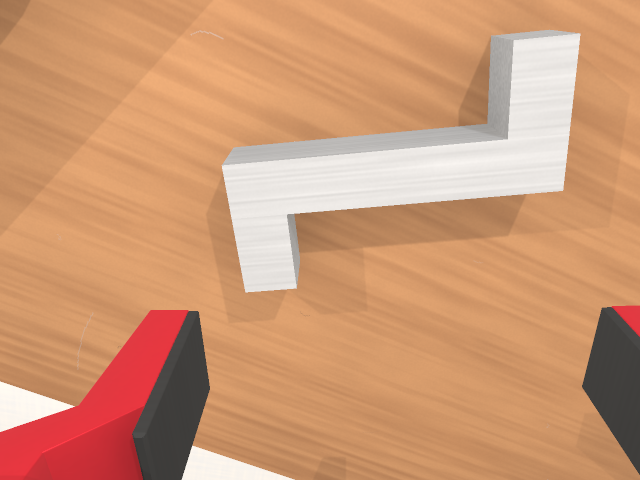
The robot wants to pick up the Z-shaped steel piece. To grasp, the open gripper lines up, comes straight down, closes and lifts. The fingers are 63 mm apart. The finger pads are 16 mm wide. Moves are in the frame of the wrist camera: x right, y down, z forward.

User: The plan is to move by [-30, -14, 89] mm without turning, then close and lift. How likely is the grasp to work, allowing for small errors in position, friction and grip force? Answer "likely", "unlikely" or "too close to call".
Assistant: likely

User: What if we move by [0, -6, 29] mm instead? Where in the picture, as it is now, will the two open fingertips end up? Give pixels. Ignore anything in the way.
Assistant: [235, 293] and [518, 290]

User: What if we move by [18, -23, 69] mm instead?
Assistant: [315, 224] and [526, 221]

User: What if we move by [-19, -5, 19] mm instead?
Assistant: [134, 303] and [444, 300]

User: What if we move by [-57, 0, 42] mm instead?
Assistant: [14, 313] and [267, 311]

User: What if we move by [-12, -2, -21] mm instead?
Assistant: [70, 369] and [583, 366]

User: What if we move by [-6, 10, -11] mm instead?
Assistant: [145, 438] and [590, 437]

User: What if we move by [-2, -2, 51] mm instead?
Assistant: [243, 299] and [480, 297]

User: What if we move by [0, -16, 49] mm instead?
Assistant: [247, 247] and [488, 244]
